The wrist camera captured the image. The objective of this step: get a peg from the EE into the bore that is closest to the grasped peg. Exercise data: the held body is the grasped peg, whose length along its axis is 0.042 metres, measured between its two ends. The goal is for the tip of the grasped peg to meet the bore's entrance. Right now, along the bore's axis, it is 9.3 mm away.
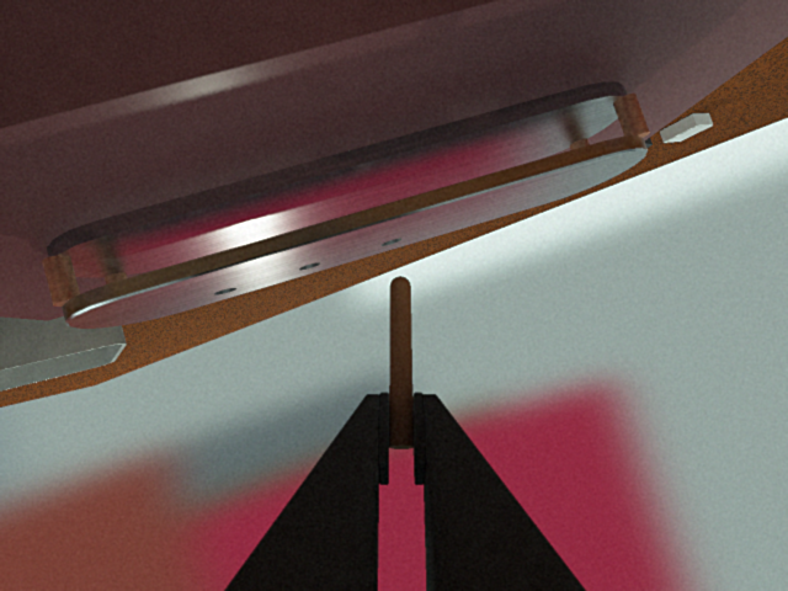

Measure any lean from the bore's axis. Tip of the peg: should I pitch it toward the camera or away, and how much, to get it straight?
Toward, 23°
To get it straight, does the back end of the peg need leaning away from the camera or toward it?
Away from the camera
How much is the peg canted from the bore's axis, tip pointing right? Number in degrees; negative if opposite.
15
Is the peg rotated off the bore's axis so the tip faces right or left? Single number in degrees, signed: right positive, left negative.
15
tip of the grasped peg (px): (400, 277)
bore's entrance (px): (391, 242)
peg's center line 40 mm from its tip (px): (401, 439)
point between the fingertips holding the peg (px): (401, 404)
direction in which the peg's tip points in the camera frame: [0.00, -0.90, 0.45]
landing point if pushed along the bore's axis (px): (389, 242)
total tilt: 28°
